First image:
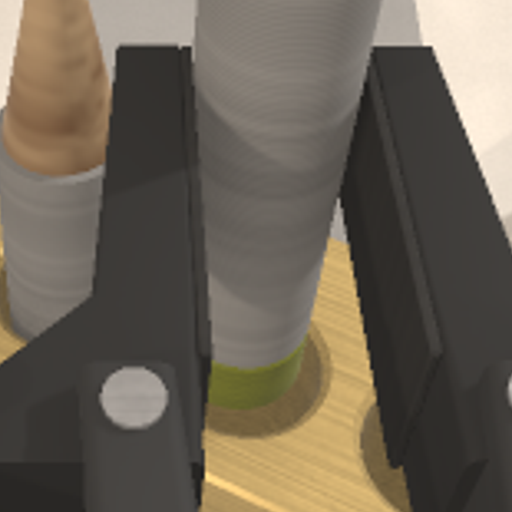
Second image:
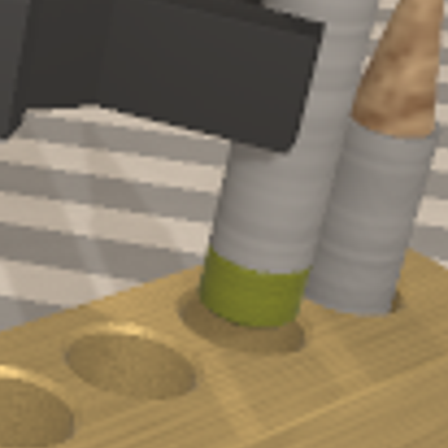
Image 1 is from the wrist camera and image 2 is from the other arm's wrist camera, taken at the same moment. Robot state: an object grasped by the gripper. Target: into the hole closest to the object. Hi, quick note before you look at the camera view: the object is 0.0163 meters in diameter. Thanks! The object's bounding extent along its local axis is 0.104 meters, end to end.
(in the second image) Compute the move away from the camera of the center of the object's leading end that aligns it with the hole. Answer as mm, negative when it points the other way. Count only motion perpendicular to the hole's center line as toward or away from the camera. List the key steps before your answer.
The second image: leading end at [246, 305], hole at [244, 319]
The first image: leading end at [235, 355], hole at [245, 360]
Let g be the gap along the axis, d the offset away from the second image's camera, and s the offset to the right in the second image
s ≈ -0.1 mm
In the second image it looks 2.1 mm out along the axis: 0.89 g + 0.46 d = 2.1
In the first image it looks -1.4 mm across the axis (right is positive): -0.95 d - 0.32 s = -1.4
Solving: g = 1.6 mm, d = 1.5 mm
Answer: -1.5
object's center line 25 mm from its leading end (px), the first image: [253, 232]
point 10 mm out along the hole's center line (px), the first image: [252, 315]
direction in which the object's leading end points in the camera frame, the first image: [-0.02, 0.71, 0.70]
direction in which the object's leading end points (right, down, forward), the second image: [-0.15, 0.86, 0.50]
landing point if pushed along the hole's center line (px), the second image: [244, 314]
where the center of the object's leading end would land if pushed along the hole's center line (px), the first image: [234, 362]
